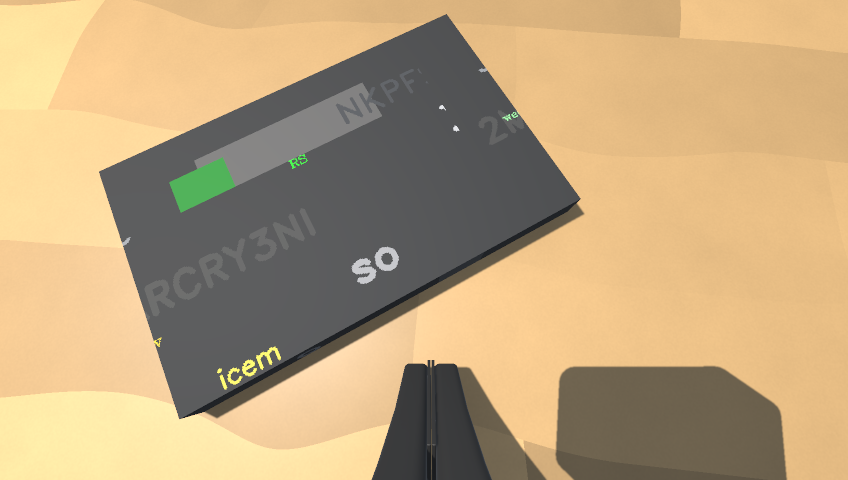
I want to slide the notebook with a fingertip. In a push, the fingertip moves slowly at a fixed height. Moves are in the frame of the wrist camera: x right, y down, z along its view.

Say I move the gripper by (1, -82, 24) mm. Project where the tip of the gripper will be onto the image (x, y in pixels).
(431, 132)

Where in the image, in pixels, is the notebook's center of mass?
(338, 191)

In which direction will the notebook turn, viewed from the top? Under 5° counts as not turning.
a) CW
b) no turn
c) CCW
c

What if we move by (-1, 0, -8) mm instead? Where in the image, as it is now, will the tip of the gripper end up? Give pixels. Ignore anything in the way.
(428, 391)

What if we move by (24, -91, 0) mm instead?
(511, 81)

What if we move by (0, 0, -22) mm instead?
(433, 415)
